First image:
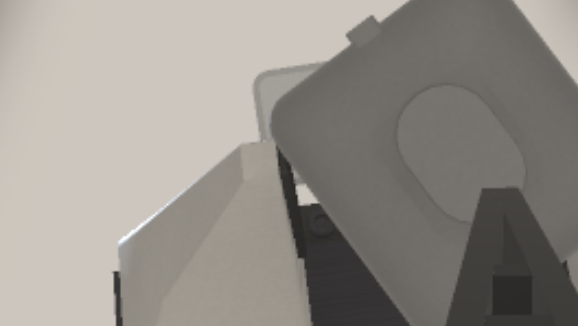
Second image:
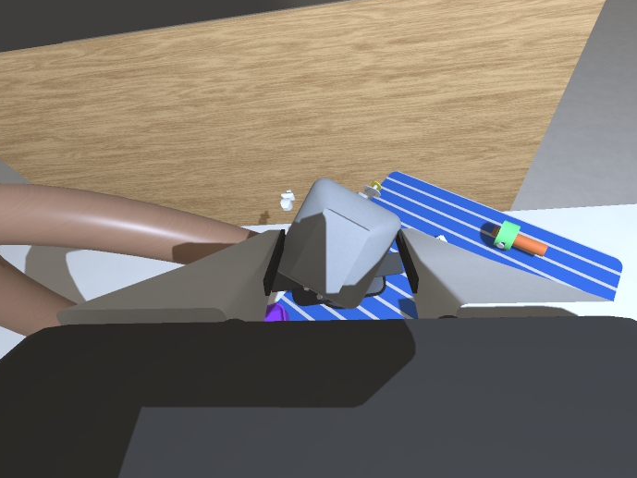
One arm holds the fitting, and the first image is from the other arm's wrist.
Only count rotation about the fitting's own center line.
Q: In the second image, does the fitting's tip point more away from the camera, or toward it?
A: Away
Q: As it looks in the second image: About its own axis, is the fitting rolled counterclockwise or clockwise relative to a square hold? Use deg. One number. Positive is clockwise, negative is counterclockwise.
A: 29
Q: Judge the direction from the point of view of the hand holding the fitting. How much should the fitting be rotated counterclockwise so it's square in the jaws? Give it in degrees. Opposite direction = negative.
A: 29
